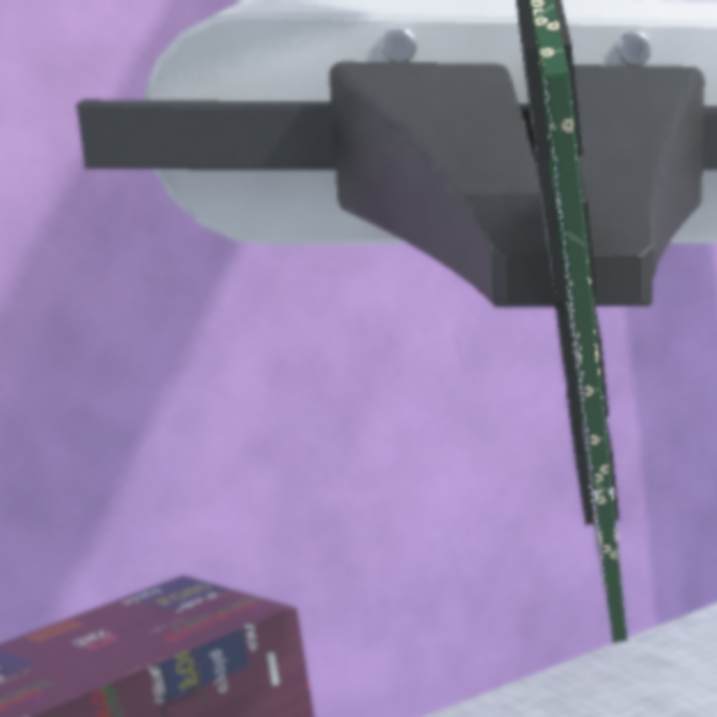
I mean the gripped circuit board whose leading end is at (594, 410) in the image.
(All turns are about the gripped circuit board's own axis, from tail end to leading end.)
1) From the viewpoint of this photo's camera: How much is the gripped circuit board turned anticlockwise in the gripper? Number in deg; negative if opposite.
7
